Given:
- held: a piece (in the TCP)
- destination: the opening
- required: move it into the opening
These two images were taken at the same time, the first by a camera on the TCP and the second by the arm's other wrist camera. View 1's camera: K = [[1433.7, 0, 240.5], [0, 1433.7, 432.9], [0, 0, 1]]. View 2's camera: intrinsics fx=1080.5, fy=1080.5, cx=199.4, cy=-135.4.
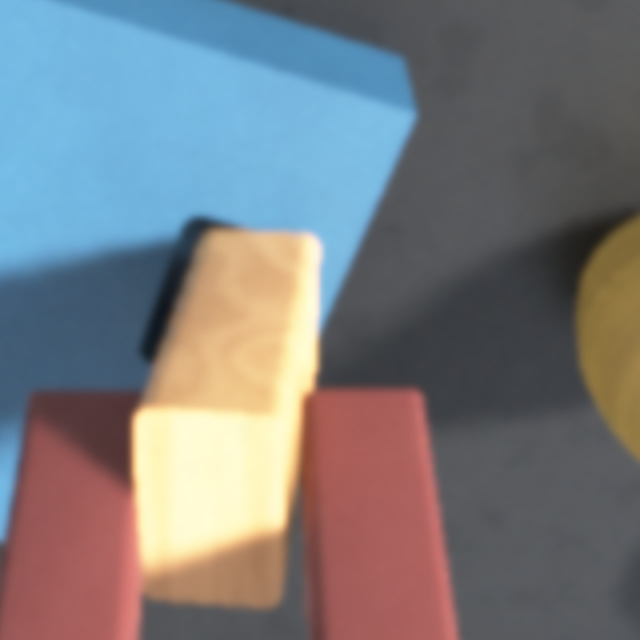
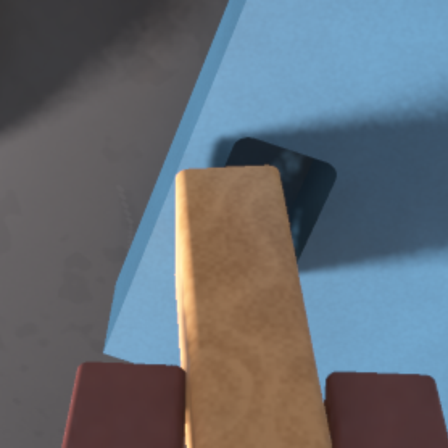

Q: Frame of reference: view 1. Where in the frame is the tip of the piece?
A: (258, 314)
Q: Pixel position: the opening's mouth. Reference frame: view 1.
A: (218, 304)
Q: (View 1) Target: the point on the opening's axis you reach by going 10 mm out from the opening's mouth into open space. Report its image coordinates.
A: (218, 348)
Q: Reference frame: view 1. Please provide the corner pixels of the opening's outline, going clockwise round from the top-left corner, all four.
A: (187, 211), (306, 245), (246, 388), (134, 359)
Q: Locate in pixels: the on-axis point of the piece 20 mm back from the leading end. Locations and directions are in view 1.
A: (240, 386)
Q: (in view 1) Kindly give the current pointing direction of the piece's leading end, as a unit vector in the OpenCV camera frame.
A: [0.11, -0.49, 0.86]
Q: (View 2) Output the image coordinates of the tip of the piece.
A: (226, 226)
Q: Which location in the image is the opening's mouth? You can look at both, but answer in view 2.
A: (261, 215)
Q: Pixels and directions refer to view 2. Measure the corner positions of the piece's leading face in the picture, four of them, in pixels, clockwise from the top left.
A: (175, 169), (280, 164), (272, 279), (175, 284)
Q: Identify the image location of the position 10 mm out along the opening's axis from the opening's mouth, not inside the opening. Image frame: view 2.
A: (261, 260)
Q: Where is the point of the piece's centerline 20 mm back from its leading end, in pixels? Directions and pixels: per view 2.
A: (240, 344)
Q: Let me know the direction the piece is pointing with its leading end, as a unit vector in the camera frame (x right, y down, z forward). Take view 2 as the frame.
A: [-0.07, -0.46, 0.88]
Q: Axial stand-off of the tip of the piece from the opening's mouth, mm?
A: 2.7 mm
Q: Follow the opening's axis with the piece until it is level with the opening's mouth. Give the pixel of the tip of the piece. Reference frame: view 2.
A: (226, 214)
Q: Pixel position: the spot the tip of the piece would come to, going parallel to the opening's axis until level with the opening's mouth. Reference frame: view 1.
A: (257, 302)
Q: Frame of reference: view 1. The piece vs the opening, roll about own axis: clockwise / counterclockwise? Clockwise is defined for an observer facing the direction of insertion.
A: Counterclockwise
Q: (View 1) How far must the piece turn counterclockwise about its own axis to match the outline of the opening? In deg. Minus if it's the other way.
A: -19
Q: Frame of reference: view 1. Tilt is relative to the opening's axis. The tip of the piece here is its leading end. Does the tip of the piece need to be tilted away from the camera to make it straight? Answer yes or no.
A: no
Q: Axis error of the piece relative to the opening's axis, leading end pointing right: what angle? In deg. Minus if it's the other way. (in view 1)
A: 7
